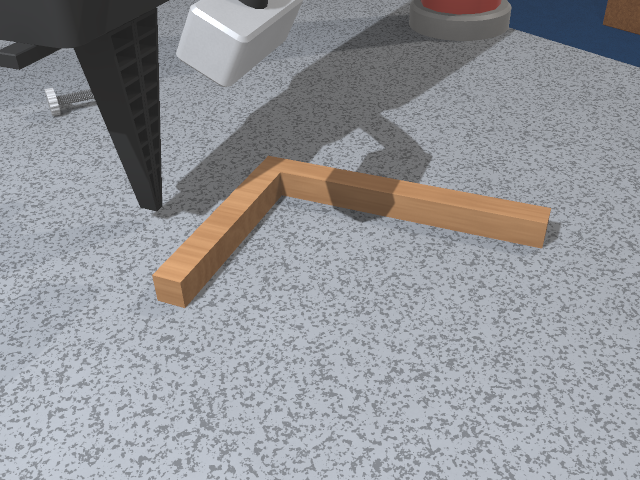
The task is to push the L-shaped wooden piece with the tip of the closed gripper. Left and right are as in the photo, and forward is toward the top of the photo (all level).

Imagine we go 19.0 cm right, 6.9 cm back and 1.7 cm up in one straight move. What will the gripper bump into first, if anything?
The L-shaped wooden piece
